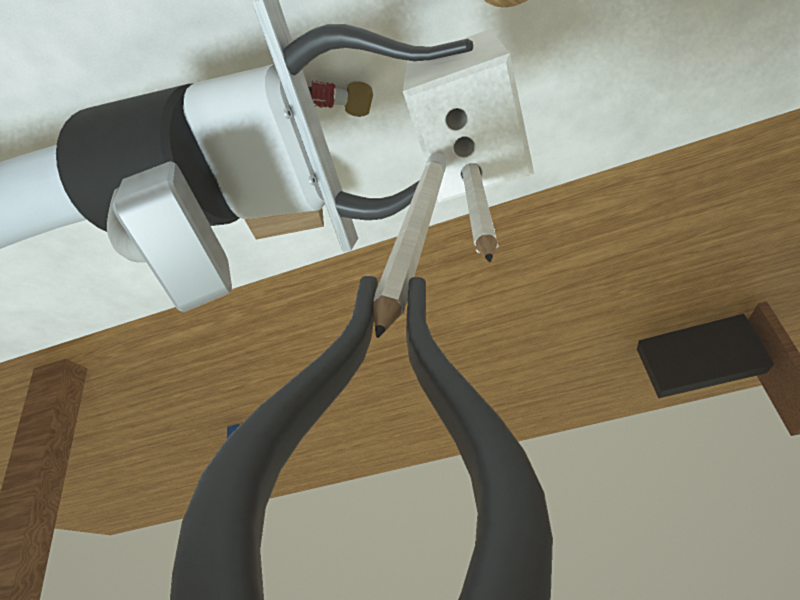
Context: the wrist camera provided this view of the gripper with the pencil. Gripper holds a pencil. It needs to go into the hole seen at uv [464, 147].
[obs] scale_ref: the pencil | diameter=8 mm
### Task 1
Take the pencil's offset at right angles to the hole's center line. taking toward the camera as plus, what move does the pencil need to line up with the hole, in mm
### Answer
+3.6 mm
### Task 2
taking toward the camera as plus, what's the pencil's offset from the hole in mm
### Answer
-3.6 mm
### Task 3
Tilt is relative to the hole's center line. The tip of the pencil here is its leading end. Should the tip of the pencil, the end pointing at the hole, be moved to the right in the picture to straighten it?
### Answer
No
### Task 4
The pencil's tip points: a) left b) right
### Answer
b
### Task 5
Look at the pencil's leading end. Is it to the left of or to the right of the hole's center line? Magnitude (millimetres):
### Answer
Left, 11.3 mm
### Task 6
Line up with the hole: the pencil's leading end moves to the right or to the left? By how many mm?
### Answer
Right, 11.3 mm
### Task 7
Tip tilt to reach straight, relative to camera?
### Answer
2° toward the camera.
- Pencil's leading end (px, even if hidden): [437, 161]
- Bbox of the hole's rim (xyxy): [453, 136, 474, 157]
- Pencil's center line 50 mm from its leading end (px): [420, 212]
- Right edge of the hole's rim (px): [474, 145]
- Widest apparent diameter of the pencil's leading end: 15 px
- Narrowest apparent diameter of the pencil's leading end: 14 px
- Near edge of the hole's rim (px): [463, 137]
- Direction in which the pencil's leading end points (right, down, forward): [0.17, -0.55, 0.82]
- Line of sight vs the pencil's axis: 19 degrees
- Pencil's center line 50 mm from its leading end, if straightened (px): [440, 215]
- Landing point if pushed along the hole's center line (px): [437, 160]
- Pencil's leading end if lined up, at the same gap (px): [464, 148]
